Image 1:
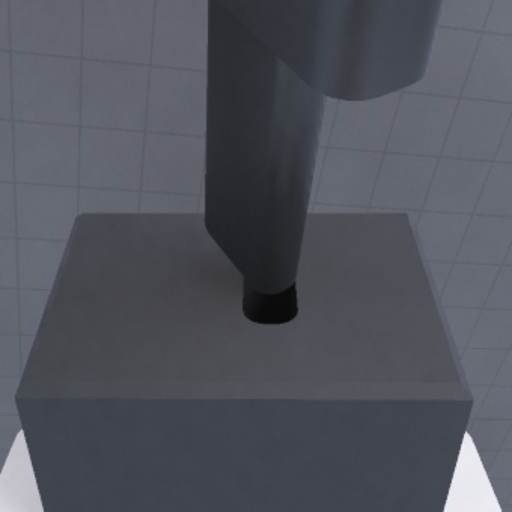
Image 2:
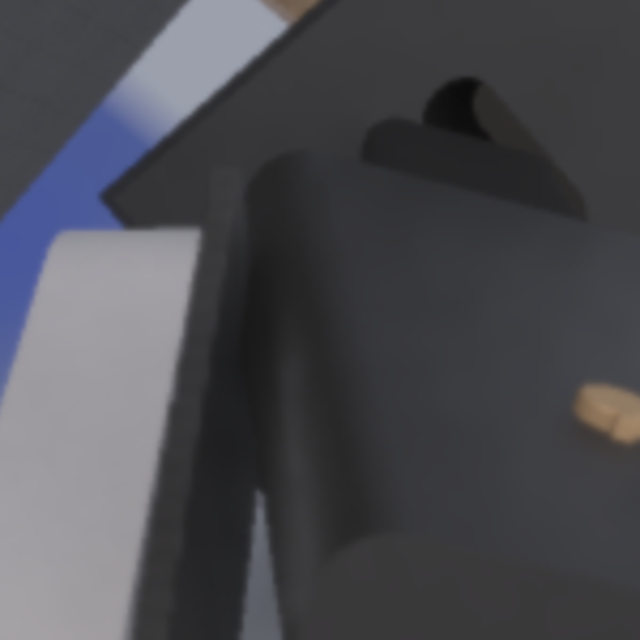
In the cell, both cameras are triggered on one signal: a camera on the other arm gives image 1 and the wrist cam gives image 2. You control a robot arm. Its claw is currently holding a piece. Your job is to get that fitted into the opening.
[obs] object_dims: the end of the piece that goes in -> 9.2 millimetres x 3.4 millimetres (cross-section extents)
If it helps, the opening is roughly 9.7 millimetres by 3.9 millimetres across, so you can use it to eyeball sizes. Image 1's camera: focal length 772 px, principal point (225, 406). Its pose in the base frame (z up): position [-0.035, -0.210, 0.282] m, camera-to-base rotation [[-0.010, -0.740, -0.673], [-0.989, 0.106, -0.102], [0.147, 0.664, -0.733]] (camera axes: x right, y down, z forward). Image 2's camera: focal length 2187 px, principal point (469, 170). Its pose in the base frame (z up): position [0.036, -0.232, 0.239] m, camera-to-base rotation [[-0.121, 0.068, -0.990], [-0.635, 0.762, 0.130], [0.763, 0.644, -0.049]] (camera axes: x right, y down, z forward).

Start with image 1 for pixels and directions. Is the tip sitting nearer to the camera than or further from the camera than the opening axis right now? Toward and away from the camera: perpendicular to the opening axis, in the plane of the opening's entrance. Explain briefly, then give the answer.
Tip at (249, 251), opening at (269, 285)
Gap along the axis ≈ 2.1 mm
Pushed straight in, it lands at (248, 276)
Its miss has a component of 9.4 px further from the camera
Scale that way ≈ 7.36 px/mm
Offset = 9.4 / 7.36 = 1.3 mm
Answer: further
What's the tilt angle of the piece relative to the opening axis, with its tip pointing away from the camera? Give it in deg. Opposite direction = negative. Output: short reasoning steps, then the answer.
If it were straight, the piece would be seen about 59° from end-on
It's seen about 44° from end-on
Its back end leans 59 - 44 = 15° nearer to the camera, so its tip points further from the camera
Answer: 15
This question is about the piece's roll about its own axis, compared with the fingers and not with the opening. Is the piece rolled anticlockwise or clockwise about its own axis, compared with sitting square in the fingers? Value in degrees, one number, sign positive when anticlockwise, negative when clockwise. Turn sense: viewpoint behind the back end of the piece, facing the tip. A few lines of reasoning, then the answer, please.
Across its tip, its midline runs from (230, 259) to (267, 243)
Square in the fingers, that would run from (234, 264) to (263, 240)
So it's rolled about 18° clockwise
Answer: -18
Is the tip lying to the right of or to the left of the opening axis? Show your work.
Tip at (249, 251), opening at (269, 285)
Gap along the axis ≈ 2.1 mm
Pushed straight in, it lands at (248, 276)
Its miss has a component of 20.8 px to the left
Scale that way ≈ 13.47 px/mm
Offset = 20.8 / 13.47 = 1.5 mm
Answer: left
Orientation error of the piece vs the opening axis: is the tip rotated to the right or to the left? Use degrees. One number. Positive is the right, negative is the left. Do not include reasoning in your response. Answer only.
-3
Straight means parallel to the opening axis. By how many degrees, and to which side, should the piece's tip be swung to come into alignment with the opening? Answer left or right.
3 degrees, right
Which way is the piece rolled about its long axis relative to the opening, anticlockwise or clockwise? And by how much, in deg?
anticlockwise, 33 degrees
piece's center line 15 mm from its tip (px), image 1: (265, 64)
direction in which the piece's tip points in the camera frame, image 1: [-0.04, 0.54, 0.84]
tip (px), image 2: (456, 168)
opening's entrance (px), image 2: (504, 166)
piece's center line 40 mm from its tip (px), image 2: (572, 486)
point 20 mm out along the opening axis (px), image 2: (447, 198)
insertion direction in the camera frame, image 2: [0.13, -0.06, 0.99]
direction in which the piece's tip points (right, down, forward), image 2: [-0.09, -0.23, 0.97]
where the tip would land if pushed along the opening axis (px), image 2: (462, 165)
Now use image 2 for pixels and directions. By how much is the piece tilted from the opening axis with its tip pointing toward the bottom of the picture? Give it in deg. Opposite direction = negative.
-10
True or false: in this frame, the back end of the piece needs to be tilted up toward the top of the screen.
True
